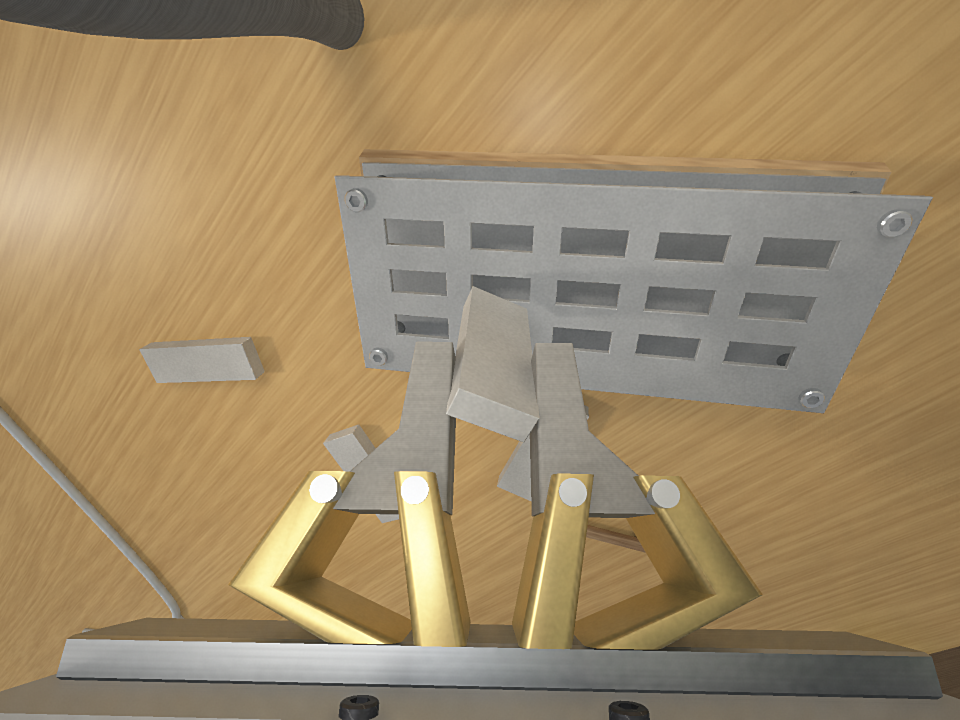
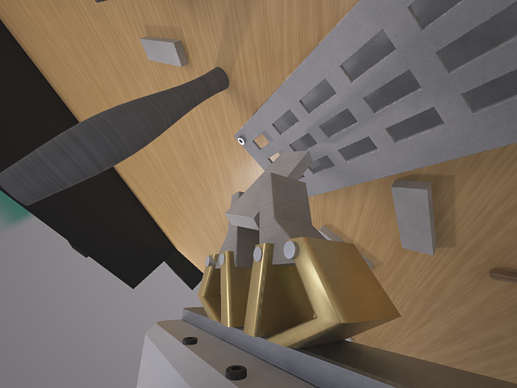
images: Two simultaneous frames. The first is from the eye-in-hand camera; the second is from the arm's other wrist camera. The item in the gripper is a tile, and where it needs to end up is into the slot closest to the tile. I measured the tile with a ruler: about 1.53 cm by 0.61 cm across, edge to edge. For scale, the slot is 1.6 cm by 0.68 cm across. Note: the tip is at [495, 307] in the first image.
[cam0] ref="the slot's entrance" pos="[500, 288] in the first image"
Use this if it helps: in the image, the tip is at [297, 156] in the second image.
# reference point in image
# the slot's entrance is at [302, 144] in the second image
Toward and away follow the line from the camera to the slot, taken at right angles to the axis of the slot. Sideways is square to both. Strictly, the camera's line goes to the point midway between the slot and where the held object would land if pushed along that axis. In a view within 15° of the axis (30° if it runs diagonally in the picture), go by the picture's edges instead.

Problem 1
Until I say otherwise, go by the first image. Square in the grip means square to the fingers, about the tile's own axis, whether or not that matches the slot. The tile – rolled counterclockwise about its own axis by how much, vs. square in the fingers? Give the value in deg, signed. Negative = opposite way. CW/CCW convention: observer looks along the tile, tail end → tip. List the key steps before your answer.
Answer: Across its tip, its midline runs from [468, 295] to [521, 318]
Square in the fingers, that would run from [465, 306] to [524, 307]
So it's rolled about 23° clockwise
=> -23
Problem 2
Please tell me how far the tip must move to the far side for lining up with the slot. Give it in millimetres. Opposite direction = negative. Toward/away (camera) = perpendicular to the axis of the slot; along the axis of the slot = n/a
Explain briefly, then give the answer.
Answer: The first image: tip at [495, 307], slot at [500, 288]
The second image: tip at [297, 156], slot at [302, 144]
Let g be the gap along the axis, d the offset away from the first image's camera, and s the offset to the right in the first image
s ≈ 0.3 mm
In the first image it looks 4.9 mm out along the axis: 0.42 g + 0.91 d = 4.9
In the second image it looks 5.9 mm out along the axis: 0.74 g + 0.33 d - 0.59 s = 5.9
Solving: g = 7.3 mm, d = 2.0 mm
=> -2.0
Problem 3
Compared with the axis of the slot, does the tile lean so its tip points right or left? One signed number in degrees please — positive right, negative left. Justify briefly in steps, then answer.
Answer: Tip at [495, 307]
30 mm back along its center line: [493, 367]
If it were straight, that would be at [473, 370]
The difference has a component of 18.1 px right
At about 4.85 px/mm, that's 18.1 / 4.85 = 3.7 mm
Its tail end leans asin(3.7 / 30) = 7° that way, so its tip points left
=> -7
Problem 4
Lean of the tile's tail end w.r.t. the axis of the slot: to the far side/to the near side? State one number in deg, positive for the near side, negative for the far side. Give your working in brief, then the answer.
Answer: Tip at [495, 307]
30 mm back along its center line: [493, 367]
If it were straight, that would be at [473, 370]
The difference has a component of 8.2 px to the near side
At about 3.98 px/mm, that's 8.2 / 3.98 = 2.1 mm
Its tail end leans asin(2.1 / 30) = 4° that way, so its tip points to the far side
=> +4
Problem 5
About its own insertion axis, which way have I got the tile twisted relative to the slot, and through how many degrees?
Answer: Clockwise, through 23 degrees.
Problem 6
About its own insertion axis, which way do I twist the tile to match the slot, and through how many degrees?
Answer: Counterclockwise, through 23 degrees.
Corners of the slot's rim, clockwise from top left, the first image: [471, 275], [530, 279], [529, 302], [471, 298]
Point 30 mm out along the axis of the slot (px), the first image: [481, 344]
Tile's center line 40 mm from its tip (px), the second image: [251, 210]
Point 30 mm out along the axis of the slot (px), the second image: [268, 183]
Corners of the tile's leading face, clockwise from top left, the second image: [282, 152], [309, 150], [312, 161], [286, 162]
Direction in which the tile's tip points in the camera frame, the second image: [0.54, -0.61, 0.58]
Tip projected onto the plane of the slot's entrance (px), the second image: [304, 147]
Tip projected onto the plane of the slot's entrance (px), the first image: [499, 295]
